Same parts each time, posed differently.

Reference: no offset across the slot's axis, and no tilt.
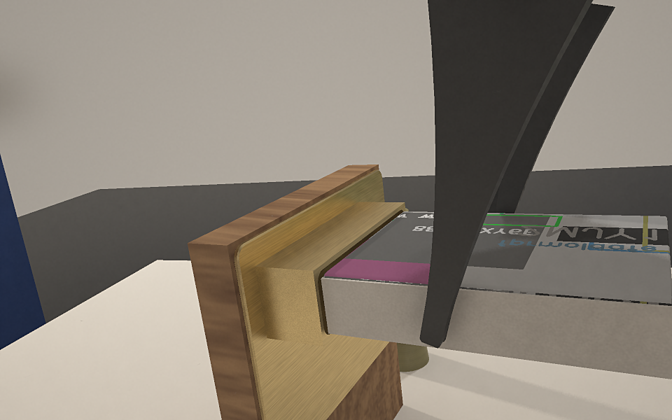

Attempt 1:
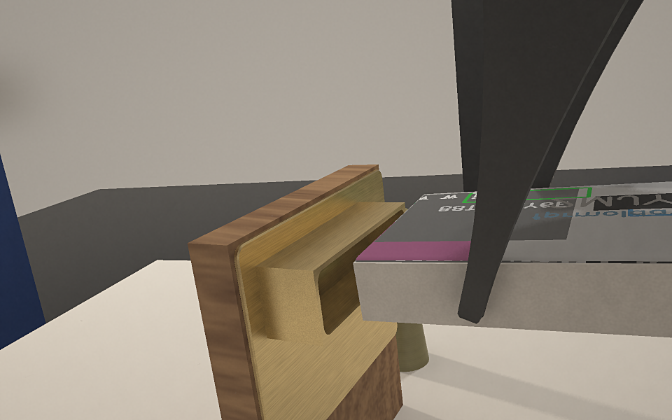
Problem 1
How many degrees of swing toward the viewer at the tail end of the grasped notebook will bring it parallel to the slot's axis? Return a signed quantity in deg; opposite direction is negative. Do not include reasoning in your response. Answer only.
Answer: 1
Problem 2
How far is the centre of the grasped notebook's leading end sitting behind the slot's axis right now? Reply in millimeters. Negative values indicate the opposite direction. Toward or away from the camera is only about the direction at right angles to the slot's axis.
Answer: -2.8

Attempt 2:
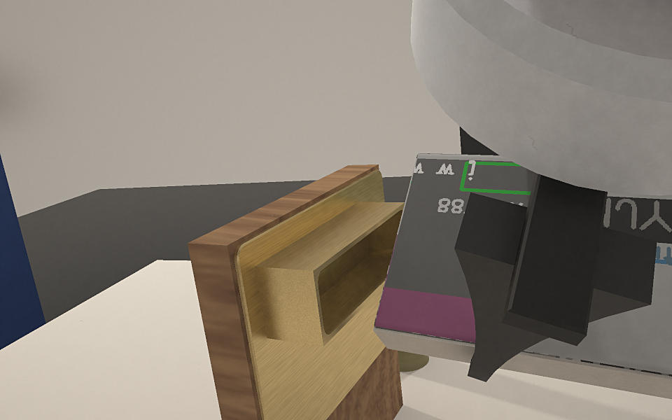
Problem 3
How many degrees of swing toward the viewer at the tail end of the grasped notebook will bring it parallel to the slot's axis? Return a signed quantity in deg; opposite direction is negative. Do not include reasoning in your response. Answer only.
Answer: 4
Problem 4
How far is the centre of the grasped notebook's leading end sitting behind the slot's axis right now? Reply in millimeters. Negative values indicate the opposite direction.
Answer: 7.8

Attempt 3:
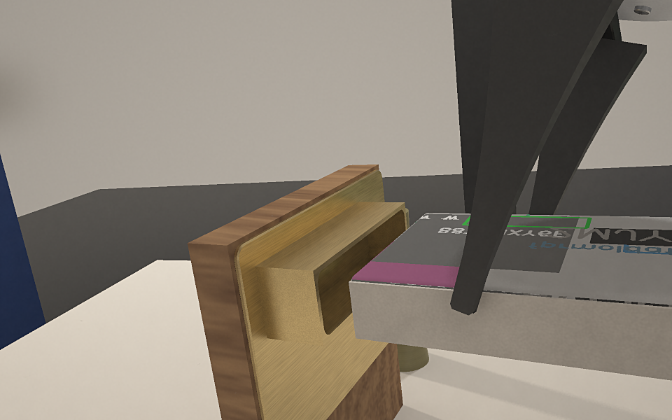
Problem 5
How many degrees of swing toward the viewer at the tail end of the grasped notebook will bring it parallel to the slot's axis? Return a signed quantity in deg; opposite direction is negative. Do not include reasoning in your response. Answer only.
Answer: 0
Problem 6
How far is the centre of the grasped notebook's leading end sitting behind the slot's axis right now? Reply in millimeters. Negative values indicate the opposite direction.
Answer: 0.2
